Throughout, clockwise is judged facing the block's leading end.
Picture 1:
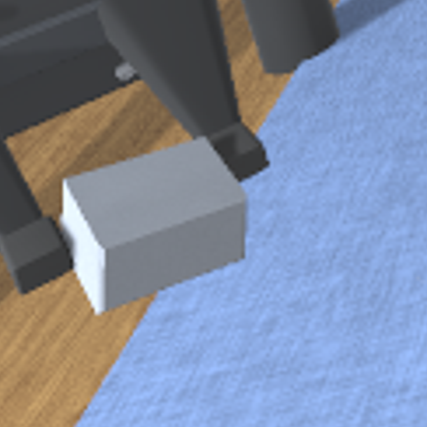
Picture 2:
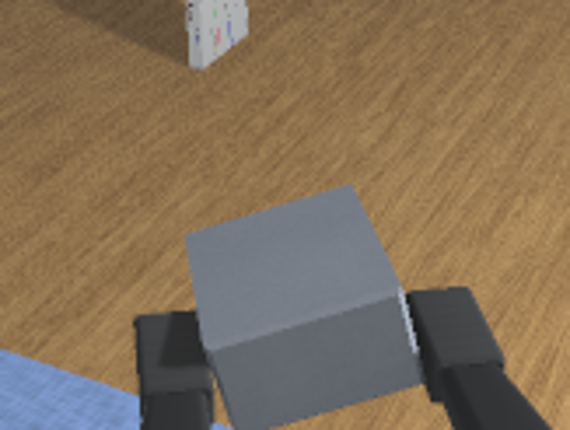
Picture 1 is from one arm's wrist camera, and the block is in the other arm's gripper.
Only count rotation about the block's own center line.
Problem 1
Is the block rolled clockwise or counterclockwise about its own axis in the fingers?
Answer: clockwise
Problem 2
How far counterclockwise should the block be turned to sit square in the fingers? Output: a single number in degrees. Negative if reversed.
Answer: 14
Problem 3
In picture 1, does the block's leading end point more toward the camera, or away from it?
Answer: toward
